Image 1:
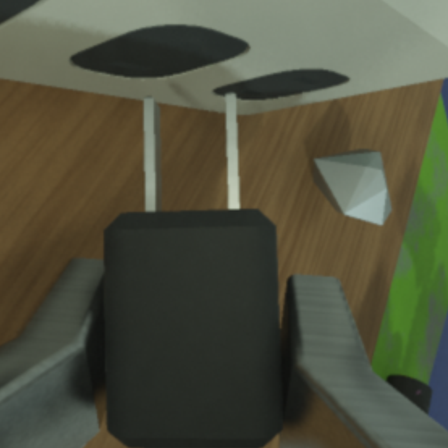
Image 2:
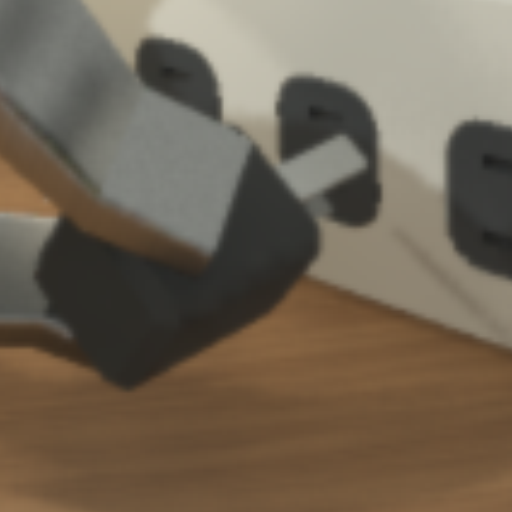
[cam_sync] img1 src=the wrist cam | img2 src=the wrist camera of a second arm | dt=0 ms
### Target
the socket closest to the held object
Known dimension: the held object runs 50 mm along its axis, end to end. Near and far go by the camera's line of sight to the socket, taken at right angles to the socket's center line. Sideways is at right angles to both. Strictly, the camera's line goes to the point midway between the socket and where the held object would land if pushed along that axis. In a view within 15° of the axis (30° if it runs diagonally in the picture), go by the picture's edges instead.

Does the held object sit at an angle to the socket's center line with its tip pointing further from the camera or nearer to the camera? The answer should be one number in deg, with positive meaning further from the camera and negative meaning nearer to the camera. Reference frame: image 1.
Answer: 4

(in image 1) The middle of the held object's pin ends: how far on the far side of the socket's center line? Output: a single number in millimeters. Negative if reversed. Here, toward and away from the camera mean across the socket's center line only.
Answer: 4.5

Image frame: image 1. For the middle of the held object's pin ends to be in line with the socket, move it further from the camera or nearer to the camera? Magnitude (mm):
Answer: nearer, 4.5 mm

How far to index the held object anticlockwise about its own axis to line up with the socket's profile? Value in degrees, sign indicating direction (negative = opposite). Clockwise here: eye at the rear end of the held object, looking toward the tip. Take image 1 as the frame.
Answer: 37

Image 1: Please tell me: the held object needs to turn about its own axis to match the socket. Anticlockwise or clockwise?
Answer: anticlockwise

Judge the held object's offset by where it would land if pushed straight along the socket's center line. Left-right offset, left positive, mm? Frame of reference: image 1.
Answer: -4.7 mm

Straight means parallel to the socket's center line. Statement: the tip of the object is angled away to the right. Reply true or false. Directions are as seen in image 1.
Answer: true

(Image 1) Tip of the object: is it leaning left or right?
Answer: Right.
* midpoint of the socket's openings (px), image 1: (158, 56)
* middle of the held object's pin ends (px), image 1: (191, 99)
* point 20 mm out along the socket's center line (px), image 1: (166, 189)
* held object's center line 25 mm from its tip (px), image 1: (195, 256)
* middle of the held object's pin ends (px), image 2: (337, 174)
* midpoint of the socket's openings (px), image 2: (327, 153)
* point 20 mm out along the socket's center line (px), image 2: (247, 200)
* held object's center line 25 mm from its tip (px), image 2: (224, 231)
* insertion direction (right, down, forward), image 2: [0.73, -0.30, 0.62]
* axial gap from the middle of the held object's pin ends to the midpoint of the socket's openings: 5.7 mm
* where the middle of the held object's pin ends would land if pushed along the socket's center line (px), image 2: (359, 160)
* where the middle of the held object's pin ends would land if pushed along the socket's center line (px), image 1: (189, 63)
